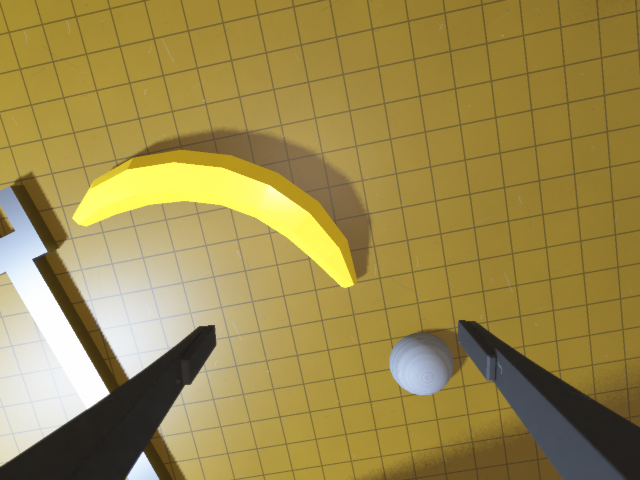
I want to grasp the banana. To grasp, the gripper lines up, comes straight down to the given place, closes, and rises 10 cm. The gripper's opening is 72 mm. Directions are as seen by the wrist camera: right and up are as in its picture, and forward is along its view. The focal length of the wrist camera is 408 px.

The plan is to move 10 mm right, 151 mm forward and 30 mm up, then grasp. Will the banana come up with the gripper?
No

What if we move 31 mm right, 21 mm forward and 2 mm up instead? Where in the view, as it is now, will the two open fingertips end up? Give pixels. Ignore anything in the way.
[319, 315] and [527, 311]

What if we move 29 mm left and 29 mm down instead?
[118, 430] and [358, 428]
